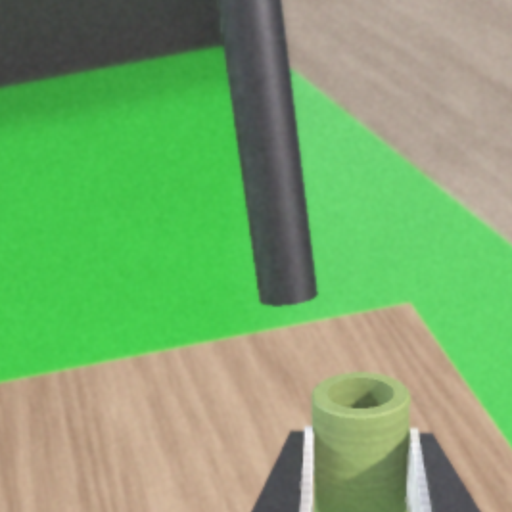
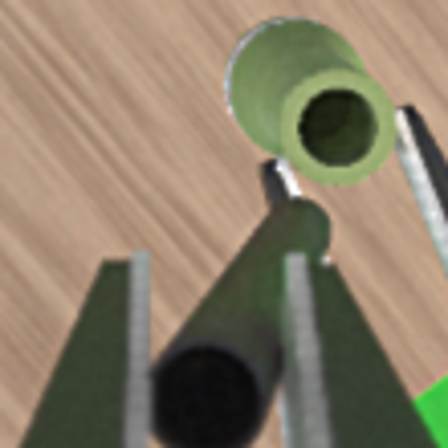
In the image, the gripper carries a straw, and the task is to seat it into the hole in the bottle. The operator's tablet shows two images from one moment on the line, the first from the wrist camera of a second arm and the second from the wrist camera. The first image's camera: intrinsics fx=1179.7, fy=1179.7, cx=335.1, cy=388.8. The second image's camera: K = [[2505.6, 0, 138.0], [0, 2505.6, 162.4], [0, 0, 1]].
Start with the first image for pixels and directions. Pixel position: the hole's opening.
(360, 392)

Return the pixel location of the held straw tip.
(288, 297)

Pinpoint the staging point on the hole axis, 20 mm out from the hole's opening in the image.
(360, 269)

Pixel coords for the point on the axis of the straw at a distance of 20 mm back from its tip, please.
(269, 154)

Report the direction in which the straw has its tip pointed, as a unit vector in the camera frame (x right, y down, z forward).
[0.11, 0.93, 0.35]

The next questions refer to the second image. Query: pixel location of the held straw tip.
(297, 231)

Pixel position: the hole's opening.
(338, 127)

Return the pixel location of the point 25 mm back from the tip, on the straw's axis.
(287, 249)

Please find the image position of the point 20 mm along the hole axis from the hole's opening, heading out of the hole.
(356, 145)

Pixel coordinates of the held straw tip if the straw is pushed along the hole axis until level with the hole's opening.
(283, 209)

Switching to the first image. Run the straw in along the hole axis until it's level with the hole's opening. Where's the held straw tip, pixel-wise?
(292, 415)

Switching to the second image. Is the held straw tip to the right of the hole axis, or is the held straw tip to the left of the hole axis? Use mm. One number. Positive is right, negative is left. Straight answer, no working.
-6.8

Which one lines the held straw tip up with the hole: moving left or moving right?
Right

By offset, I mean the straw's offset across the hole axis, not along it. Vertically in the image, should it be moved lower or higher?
Higher

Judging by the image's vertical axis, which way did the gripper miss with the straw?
Down

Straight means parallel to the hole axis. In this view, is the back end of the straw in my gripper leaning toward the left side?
Yes

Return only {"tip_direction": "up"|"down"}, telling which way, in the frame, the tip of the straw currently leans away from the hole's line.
{"tip_direction": "down"}

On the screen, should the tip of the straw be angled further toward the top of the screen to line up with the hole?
Yes
